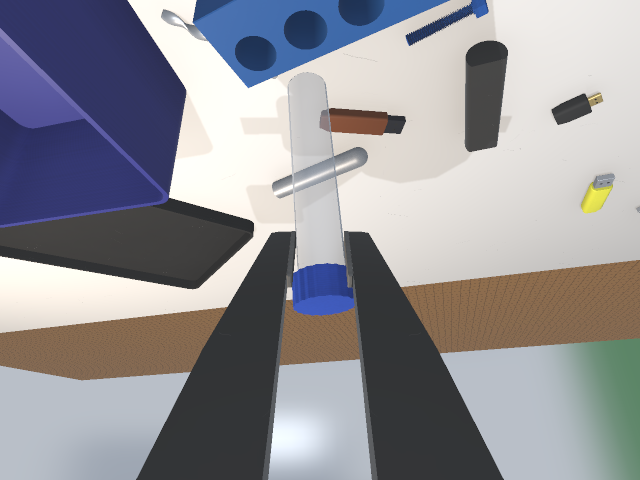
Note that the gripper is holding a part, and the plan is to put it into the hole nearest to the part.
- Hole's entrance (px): (305, 30)
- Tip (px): (306, 86)
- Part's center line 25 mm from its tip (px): (310, 136)
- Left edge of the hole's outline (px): (283, 30)
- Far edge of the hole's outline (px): (305, 49)
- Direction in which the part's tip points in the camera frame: [-0.08, -0.89, 0.45]
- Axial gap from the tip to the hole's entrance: 23.7 mm
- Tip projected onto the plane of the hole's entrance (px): (306, 44)

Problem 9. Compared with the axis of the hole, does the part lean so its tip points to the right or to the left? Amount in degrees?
3° left

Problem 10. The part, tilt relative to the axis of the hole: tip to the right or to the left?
Left

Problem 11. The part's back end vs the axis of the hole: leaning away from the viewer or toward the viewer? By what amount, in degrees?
0°

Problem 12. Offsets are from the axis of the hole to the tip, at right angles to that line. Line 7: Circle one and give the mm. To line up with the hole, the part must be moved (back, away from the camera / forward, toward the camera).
Forward, toward the camera, 6.4 mm

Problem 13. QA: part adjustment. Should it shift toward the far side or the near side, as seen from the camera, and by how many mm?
Near side, 6.4 mm
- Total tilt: 3°
